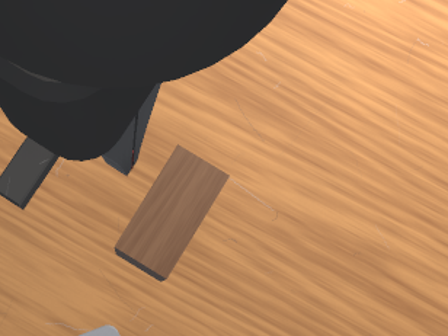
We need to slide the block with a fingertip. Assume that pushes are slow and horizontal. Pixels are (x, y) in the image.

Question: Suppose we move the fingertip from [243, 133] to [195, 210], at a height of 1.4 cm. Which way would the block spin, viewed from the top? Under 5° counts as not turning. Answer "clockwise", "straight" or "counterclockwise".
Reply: clockwise
